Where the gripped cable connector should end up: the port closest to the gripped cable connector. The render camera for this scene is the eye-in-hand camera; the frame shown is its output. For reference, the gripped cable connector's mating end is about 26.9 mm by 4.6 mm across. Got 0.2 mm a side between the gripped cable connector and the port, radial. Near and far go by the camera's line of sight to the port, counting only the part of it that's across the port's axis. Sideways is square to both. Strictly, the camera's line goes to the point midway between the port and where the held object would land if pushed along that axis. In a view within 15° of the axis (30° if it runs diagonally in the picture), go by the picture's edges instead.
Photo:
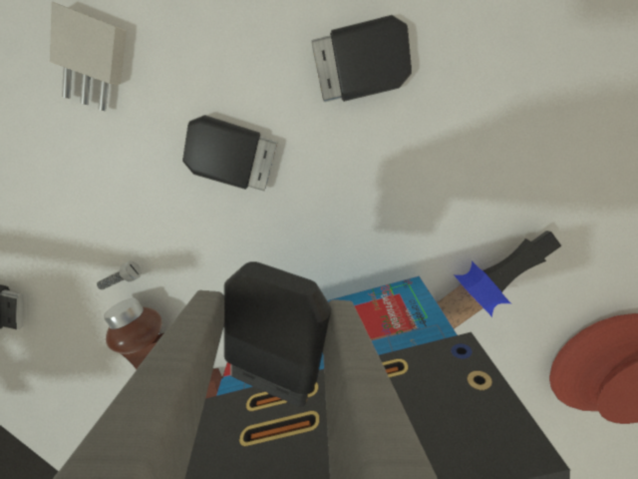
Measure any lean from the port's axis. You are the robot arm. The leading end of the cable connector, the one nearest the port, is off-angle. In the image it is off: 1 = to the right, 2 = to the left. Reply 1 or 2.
2
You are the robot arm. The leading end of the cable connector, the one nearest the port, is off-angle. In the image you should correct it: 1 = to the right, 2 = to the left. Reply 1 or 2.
1
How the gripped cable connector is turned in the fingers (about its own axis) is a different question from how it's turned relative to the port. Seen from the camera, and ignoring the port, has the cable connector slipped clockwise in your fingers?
Yes
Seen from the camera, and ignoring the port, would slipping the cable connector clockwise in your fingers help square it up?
No
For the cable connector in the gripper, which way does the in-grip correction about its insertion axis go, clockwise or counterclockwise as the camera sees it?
counterclockwise
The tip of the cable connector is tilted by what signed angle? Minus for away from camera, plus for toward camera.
-15.6°
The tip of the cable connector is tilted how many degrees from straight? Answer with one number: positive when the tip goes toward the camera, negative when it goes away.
-15.6°
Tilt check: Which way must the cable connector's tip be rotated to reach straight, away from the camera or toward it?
The tip must be rotated 15.6° toward the camera.
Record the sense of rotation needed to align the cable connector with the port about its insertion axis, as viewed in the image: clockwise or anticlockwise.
anticlockwise
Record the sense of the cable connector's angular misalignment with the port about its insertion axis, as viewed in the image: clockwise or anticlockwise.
clockwise
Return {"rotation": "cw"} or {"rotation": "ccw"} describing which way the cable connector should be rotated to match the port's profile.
{"rotation": "ccw"}
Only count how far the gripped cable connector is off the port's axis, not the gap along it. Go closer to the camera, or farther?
Farther.
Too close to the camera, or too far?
Too close.
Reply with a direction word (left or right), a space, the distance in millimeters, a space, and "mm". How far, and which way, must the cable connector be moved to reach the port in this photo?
left 3 mm
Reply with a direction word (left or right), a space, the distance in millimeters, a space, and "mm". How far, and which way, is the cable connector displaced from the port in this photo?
right 3 mm
